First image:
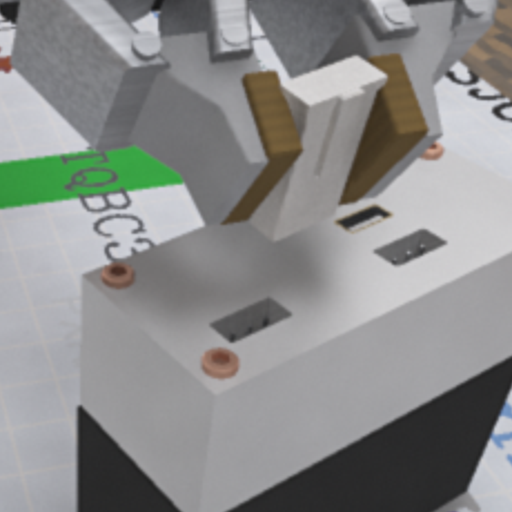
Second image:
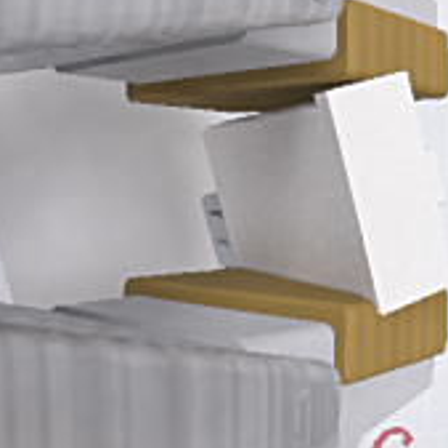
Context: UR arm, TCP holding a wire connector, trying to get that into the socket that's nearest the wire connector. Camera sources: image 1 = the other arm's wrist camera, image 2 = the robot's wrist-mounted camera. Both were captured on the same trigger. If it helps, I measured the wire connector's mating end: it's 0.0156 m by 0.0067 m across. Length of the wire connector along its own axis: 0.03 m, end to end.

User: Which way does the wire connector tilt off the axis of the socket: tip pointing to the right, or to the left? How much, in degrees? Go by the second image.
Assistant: 7.5° left
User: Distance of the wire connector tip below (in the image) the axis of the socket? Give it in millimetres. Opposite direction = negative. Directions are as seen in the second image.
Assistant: -8
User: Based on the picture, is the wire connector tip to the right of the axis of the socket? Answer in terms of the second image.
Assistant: no
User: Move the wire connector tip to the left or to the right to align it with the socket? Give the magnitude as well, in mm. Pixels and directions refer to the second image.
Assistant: 4 mm right
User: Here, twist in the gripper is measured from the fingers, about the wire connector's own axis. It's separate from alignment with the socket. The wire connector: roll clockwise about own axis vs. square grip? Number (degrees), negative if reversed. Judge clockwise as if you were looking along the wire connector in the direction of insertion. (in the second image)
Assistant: -16.6
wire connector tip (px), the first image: (292, 219)
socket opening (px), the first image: (251, 319)
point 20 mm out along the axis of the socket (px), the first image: (265, 234)
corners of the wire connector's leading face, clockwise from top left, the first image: (248, 222), (311, 196), (335, 215), (272, 243)
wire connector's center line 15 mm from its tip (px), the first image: (312, 153)
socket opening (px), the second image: (240, 247)
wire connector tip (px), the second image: (245, 190)
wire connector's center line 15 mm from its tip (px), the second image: (308, 191)
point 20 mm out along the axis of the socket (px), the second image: (286, 262)
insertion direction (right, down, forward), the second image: [-0.29, -0.02, 0.96]
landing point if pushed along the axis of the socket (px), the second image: (209, 188)
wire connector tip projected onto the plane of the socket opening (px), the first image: (277, 299)
